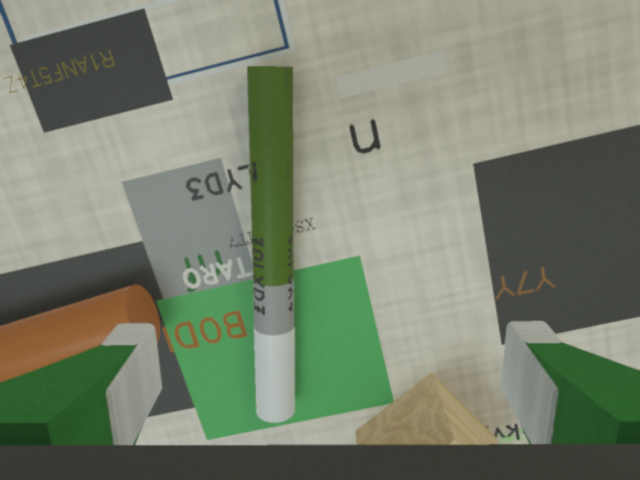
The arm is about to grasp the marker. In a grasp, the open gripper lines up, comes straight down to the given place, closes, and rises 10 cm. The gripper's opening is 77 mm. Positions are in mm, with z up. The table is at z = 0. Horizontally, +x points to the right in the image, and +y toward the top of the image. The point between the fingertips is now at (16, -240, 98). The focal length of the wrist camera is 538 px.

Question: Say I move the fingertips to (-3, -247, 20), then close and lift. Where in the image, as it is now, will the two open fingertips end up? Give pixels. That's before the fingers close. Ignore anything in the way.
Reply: (173, 266) and (384, 264)

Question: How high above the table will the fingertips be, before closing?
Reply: 20 mm

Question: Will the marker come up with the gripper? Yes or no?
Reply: No
